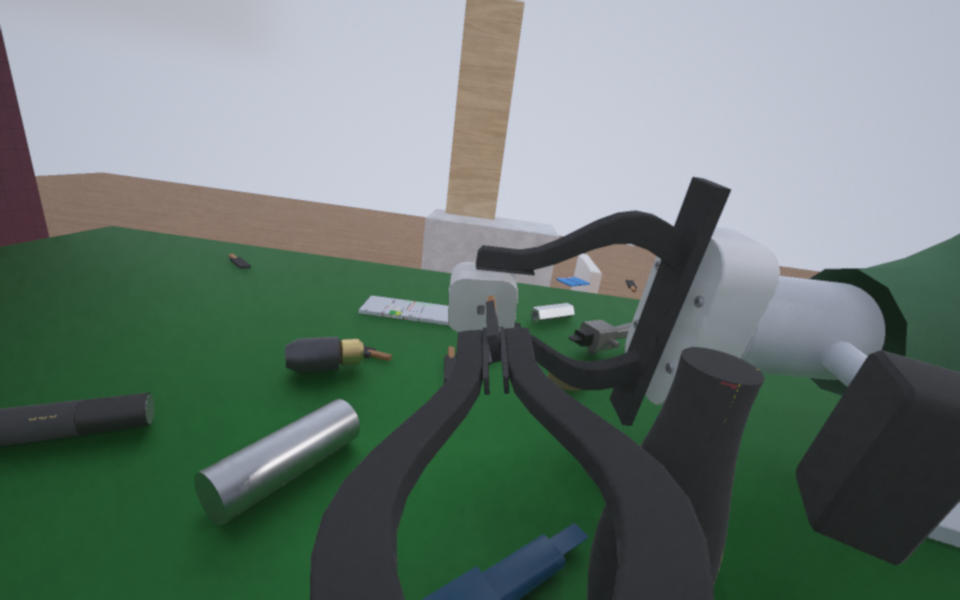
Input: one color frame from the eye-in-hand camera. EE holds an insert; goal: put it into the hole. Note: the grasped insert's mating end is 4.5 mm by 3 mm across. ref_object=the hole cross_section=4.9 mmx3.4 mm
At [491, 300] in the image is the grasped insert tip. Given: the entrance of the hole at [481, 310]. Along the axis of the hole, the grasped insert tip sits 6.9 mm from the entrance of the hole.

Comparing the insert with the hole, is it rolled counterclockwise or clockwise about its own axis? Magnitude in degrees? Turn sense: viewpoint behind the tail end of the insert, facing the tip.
15.4 deg counterclockwise

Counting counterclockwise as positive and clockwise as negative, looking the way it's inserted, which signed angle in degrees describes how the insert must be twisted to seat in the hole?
-15.4°

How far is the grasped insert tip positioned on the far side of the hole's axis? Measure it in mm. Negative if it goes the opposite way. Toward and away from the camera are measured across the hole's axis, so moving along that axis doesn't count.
-8

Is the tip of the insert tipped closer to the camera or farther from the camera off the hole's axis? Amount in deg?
7.5 deg farther
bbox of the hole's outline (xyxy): [476, 305, 485, 315]
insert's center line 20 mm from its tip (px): [492, 320]
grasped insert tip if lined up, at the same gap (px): [481, 318]
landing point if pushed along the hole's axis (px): [490, 292]
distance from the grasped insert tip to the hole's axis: 9 mm
